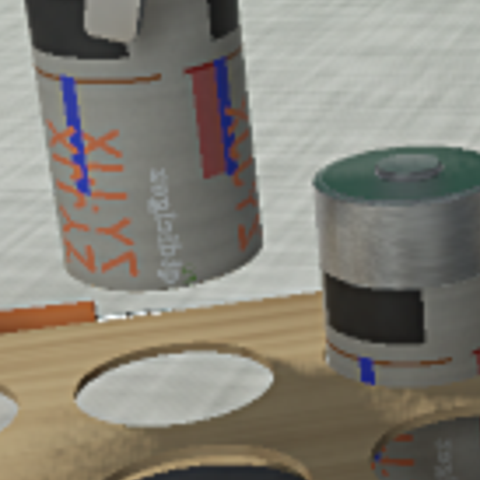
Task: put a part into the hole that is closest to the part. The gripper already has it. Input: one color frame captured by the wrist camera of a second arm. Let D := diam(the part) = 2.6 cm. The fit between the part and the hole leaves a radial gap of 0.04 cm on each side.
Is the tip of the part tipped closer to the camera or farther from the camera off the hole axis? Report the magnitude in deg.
farther, 2.2 degrees
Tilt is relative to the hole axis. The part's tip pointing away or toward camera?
away
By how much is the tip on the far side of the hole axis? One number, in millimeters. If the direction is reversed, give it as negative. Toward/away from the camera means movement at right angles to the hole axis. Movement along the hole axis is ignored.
-0.8
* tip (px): x=165, y=253
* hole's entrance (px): x=174, y=381
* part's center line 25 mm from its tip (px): x=141, y=70
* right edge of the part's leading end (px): x=263, y=241
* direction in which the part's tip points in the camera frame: [0.05, 0.93, 0.37]
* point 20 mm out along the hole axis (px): x=158, y=243
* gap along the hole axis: 18.8 mm
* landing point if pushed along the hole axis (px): x=180, y=383
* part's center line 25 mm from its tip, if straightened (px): x=143, y=68
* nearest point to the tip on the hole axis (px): x=159, y=251
